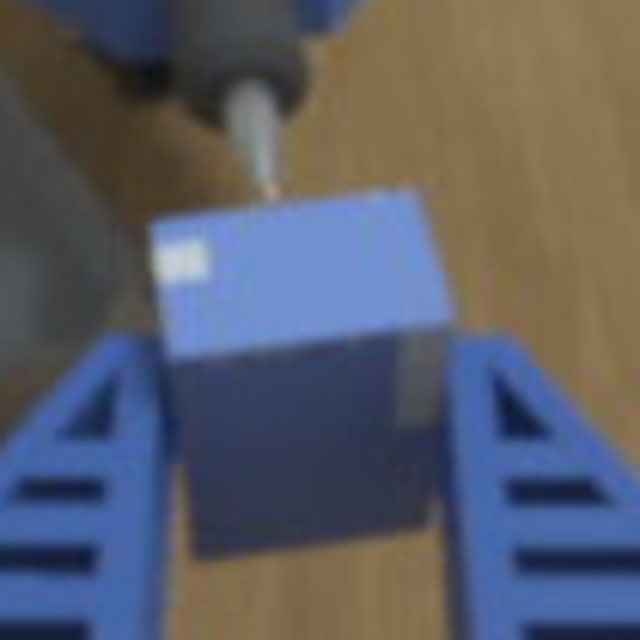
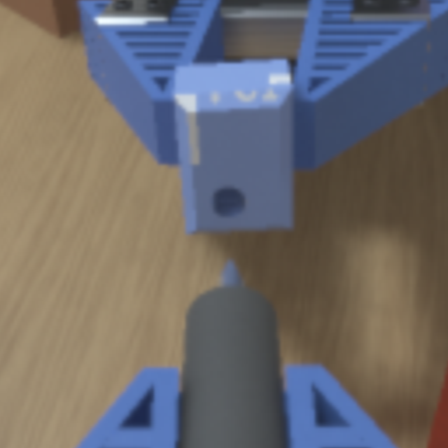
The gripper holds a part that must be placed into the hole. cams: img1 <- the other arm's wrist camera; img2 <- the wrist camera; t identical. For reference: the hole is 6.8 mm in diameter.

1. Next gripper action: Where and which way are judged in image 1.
It's lined up and straight, so slide it straight in.
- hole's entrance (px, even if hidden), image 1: (301, 346)
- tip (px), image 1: (268, 198)
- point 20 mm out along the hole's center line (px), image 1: (268, 191)
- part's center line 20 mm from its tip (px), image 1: (241, 68)
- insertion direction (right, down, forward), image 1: [0.14, 0.71, -0.69]
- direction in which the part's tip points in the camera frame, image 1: [0.14, 0.71, -0.69]
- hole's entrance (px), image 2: (228, 202)
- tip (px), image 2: (229, 261)
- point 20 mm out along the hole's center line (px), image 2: (229, 261)
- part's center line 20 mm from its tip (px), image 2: (231, 335)
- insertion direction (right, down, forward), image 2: [0.04, -0.56, 0.83]
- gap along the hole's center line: 0.0194 m
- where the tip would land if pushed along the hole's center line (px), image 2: (228, 204)
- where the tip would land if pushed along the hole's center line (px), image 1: (301, 349)
